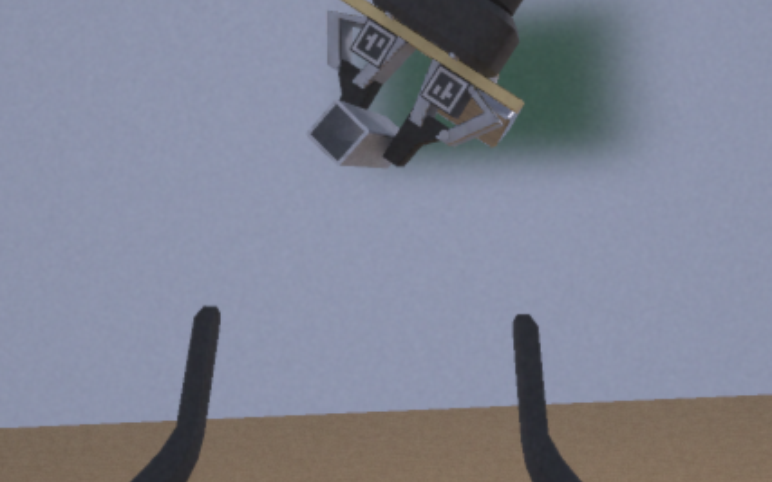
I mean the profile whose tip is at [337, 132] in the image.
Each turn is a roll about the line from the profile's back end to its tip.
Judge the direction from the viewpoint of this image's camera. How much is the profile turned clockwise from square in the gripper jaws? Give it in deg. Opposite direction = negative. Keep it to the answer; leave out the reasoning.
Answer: 10
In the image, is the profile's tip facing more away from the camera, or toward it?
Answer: toward
